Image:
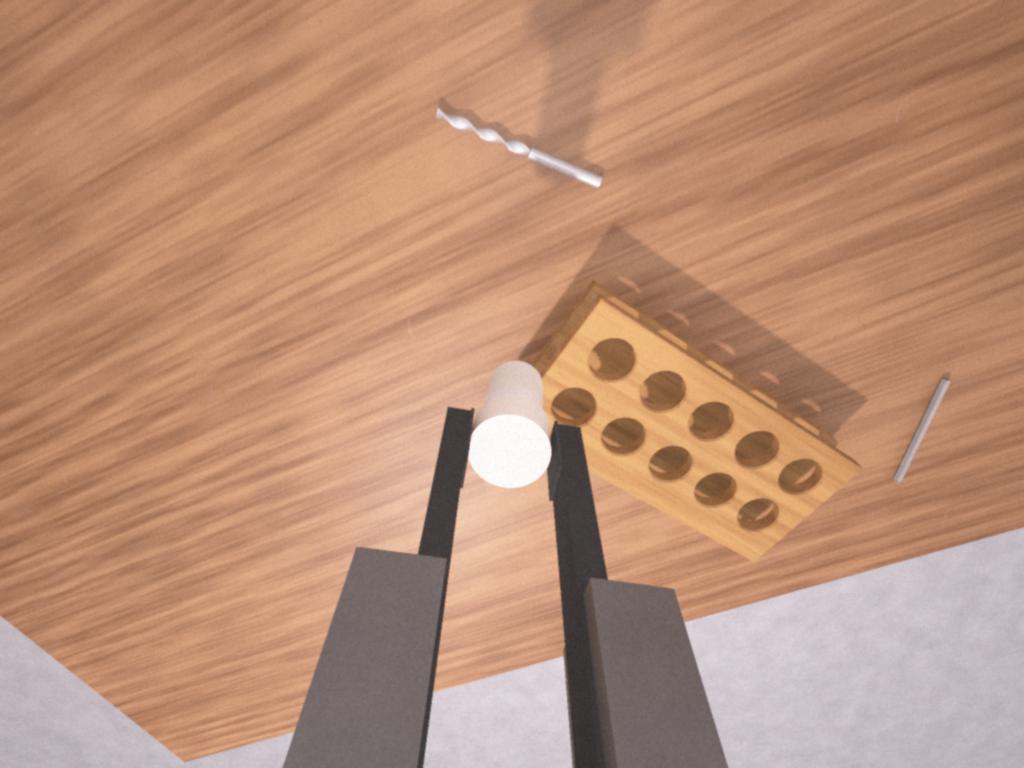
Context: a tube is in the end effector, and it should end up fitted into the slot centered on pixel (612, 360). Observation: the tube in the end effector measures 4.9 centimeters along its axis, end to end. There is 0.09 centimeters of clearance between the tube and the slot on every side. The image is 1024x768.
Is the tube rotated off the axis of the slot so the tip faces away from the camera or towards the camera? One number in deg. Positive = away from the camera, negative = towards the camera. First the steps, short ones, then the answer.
Tip at (515, 384)
30 mm back along its center line: (512, 422)
If it were straight, that would be at (515, 428)
The difference has a component of 7.0 px towards the camera
At about 2.75 px/mm, that's 7.0 / 2.75 = 2.5 mm
Its back end leans asin(2.5 / 30) = 5° that way, so its tip points away from the camera
So: 5

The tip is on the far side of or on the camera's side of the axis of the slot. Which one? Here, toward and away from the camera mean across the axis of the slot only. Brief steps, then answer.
Tip at (515, 384), slot at (612, 360)
Gap along the axis ≈ 44.8 mm
Pushed straight in, it lands at (516, 337)
Its miss has a component of 40.0 px towards the camera
Scale that way ≈ 2.06 px/mm
Offset = 40.0 / 2.06 = 19.4 mm
So: camera's side
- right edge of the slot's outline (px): (636, 356)
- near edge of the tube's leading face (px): (510, 362)
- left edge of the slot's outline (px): (589, 364)
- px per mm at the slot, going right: 2.3
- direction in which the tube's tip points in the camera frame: [0.05, -0.38, 0.93]
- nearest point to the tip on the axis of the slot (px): (630, 411)
